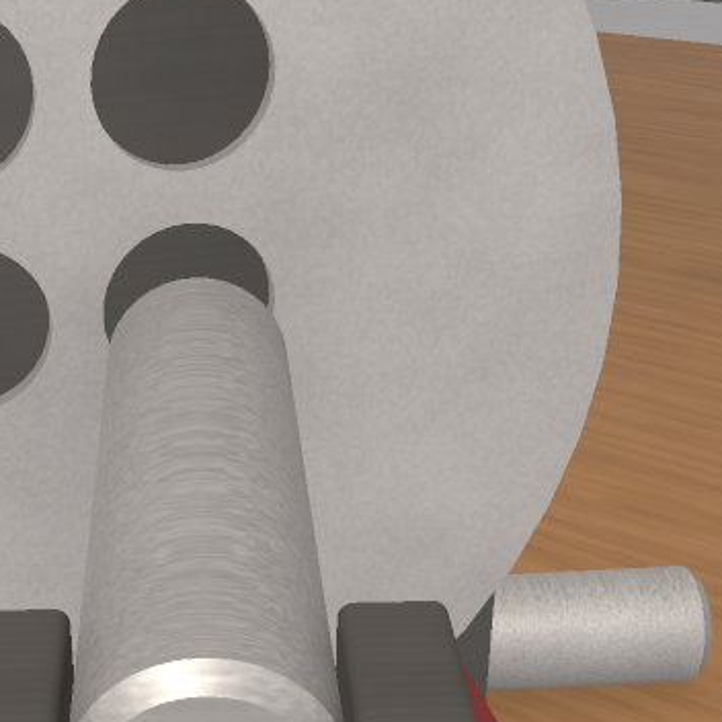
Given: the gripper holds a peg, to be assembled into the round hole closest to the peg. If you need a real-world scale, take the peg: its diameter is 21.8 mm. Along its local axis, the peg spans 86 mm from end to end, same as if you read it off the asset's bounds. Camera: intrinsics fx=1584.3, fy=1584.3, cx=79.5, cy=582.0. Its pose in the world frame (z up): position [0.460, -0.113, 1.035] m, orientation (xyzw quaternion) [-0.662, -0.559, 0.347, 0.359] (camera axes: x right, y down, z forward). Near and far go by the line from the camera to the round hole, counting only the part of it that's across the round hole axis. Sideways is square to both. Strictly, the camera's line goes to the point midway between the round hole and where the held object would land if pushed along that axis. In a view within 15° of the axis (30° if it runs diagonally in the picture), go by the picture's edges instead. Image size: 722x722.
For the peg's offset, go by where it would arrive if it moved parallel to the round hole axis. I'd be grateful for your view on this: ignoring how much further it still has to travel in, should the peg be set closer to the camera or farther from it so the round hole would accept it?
closer
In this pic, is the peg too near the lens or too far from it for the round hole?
Too far
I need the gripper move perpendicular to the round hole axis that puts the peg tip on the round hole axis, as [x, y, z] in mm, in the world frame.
[0.0, 0.9, 3.1]
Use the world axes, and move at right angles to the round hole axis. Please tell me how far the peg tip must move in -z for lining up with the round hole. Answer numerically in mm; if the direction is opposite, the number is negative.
-3.1
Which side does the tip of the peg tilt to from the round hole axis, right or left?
Right
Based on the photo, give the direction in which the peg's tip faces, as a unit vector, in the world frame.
[-0.98, 0.19, 0.00]
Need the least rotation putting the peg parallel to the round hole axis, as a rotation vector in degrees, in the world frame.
[0, 0, 11]
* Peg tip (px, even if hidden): x=196, y=357
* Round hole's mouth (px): x=189, y=308
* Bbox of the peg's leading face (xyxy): [124, 288, 269, 423]
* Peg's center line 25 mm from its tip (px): x=198, y=445
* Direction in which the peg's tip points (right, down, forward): [0.05, -0.50, 0.86]
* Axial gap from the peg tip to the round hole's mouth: 8.8 mm
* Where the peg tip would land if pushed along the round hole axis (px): x=183, y=332
